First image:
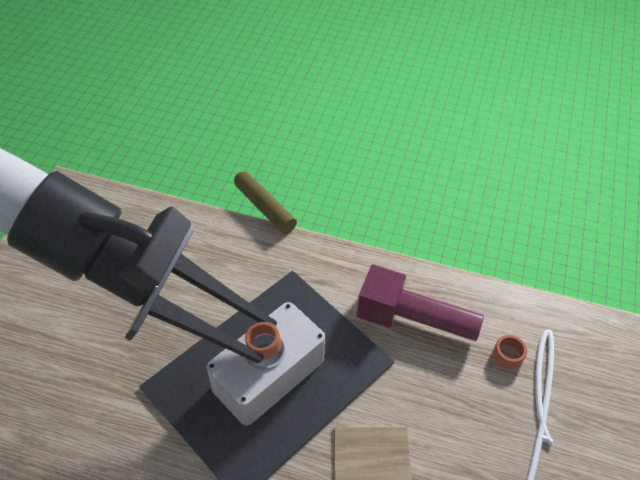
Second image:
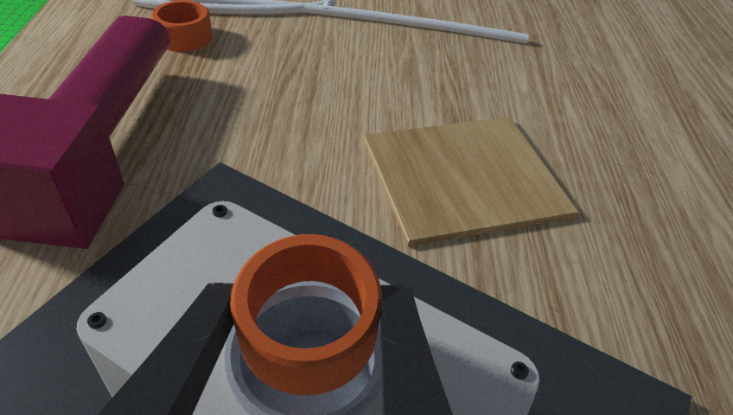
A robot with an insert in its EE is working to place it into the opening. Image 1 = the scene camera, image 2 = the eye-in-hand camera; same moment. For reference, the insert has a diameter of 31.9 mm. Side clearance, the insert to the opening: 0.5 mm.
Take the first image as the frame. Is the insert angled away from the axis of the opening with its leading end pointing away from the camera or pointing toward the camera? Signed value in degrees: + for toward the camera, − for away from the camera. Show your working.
If it were straight, the insert would be seen about 29° from end-on
It's seen about 32° from end-on
Its tail end leans 32 - 29 = 3° away from the camera, so its leading end points toward the camera
=> 3
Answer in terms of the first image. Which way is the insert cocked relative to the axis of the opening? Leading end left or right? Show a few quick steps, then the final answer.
Leading end at [264, 345]
10 mm back along its center line: [262, 339]
If it were straight, that would be at [263, 339]
The difference has a component of 0.9 px left
At about 1.1 px/mm, that's 0.9 / 1.1 = 0.8 mm
Its tail end leans asin(0.8 / 10) = 5° that way, so its leading end points right
=> right
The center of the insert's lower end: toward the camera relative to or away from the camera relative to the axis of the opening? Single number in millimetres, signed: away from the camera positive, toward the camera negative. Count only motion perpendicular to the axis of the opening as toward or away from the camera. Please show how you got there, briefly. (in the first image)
The first image: leading end at [264, 345], opening at [264, 349]
The second image: leading end at [308, 327], opening at [308, 347]
Let g be the gap along the axis, d the offset away from the first image's camera, and s the offset to the right in the first image
s ≈ 0.1 mm
In the first image it looks 4.0 mm out along the axis: 0.48 g + 0.88 d = 4.0
In the second image it looks 4.5 mm out along the axis: 0.5 g - 0.27 d + 0.82 s = 4.5
Solving: g = 8.7 mm, d = -0.2 mm
=> -0.2
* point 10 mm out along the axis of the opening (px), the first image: [264, 344]
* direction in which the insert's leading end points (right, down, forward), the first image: [0.07, 0.64, 0.77]
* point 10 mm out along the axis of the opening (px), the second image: [307, 325]
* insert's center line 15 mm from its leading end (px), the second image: [307, 294]
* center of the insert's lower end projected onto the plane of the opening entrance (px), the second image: [308, 347]
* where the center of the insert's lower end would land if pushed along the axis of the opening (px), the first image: [264, 349]
